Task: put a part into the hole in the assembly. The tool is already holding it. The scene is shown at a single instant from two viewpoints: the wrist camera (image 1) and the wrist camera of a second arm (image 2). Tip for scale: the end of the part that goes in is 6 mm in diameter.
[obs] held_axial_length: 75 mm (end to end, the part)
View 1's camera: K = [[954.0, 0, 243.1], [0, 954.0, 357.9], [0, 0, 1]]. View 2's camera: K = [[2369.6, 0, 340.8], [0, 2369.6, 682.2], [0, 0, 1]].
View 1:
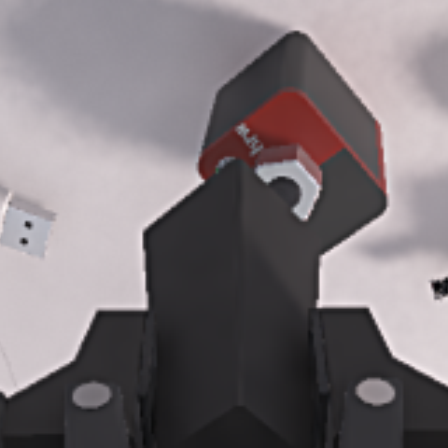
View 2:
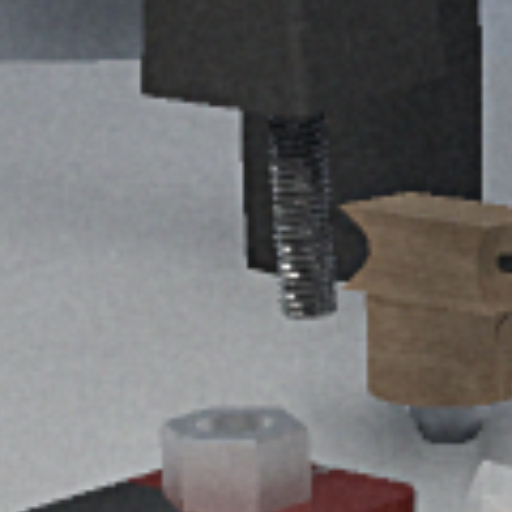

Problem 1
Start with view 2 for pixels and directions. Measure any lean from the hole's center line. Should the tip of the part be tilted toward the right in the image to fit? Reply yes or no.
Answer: no

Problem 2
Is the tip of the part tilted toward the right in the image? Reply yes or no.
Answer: yes

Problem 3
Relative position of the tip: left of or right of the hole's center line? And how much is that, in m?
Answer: Right, 0.0080 m
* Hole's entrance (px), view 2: (233, 422)
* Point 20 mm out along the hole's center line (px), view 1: (277, 244)
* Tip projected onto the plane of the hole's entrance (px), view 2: (311, 395)
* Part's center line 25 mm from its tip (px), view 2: (293, 65)
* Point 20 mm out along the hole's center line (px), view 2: (225, 221)
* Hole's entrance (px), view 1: (282, 193)
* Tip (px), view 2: (309, 311)
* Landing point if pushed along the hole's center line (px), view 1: (235, 150)
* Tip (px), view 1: (231, 170)

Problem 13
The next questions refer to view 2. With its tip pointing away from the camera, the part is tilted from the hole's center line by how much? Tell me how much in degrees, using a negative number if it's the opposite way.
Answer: +6

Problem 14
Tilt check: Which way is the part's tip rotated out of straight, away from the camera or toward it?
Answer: The tip is rotated 6° away from the camera.

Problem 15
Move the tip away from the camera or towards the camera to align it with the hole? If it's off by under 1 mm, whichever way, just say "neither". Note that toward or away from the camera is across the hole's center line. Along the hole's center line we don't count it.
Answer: Towards
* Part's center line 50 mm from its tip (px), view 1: (233, 337)
